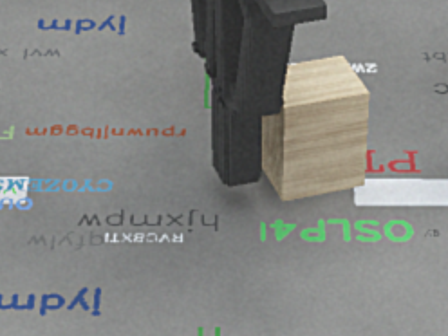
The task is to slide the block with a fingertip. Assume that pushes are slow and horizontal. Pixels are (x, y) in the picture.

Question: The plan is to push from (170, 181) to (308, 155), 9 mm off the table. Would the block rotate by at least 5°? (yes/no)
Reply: no
